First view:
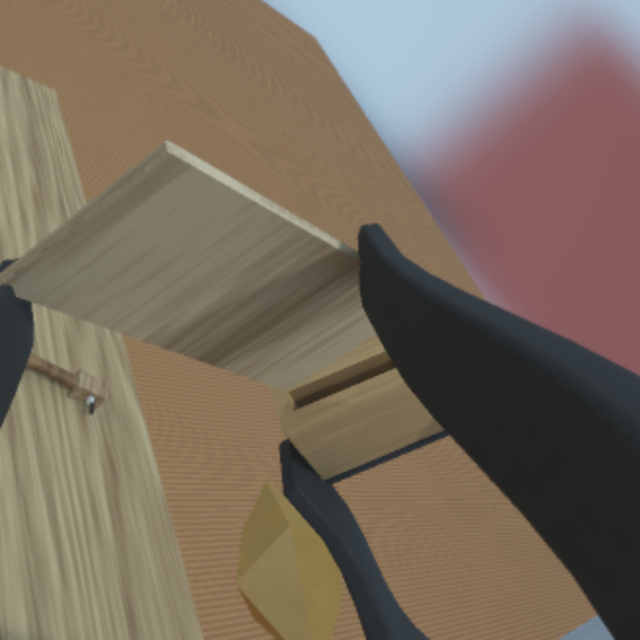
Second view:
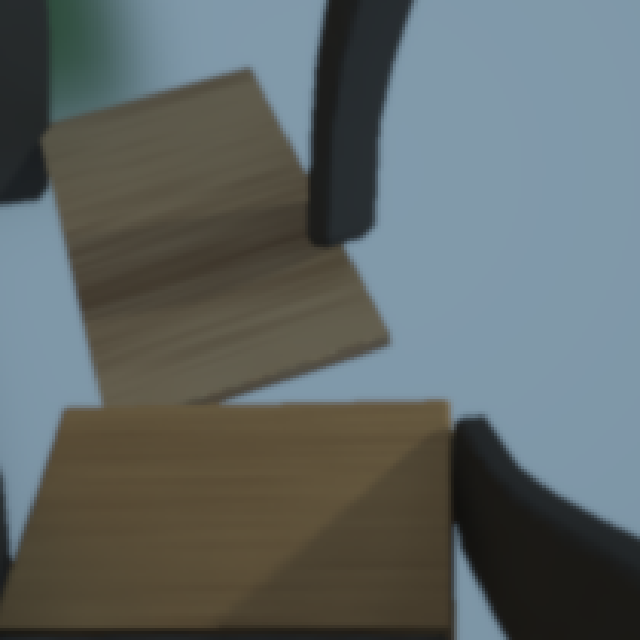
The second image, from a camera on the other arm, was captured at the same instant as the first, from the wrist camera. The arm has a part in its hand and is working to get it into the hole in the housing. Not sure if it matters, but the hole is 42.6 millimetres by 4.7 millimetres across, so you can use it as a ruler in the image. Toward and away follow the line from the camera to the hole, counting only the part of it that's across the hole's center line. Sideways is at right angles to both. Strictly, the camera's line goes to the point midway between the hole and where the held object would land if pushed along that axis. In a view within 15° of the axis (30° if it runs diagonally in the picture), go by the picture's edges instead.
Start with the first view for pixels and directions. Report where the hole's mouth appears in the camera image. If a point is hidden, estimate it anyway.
(376, 365)
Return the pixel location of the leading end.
(353, 342)
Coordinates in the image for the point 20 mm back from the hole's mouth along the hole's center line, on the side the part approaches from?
(354, 324)
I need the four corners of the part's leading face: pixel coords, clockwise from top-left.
(283, 380), (425, 290), (429, 301), (286, 391)
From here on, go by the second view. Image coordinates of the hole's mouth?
(259, 436)
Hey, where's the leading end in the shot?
(253, 386)
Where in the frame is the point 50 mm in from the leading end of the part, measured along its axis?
(177, 183)
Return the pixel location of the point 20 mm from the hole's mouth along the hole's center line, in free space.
(275, 329)
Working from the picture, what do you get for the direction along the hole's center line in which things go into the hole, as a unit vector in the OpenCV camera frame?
[-0.06, 0.59, -0.81]
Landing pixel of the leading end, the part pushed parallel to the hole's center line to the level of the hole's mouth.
(243, 444)
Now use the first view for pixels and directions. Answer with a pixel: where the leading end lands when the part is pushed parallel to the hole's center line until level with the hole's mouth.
(365, 363)
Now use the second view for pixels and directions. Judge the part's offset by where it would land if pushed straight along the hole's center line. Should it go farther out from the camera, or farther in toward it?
Farther in toward the camera, 2.0 mm.
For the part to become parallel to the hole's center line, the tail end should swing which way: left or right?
Right
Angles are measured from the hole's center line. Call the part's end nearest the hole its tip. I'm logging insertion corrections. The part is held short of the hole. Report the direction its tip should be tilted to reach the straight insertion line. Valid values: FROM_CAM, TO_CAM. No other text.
FROM_CAM
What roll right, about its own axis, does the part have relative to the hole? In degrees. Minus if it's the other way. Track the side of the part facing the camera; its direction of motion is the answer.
-2.2
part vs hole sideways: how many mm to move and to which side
1.8 mm, right
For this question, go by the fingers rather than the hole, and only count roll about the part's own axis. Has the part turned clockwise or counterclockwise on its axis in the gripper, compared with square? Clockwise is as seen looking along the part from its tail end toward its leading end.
Counterclockwise
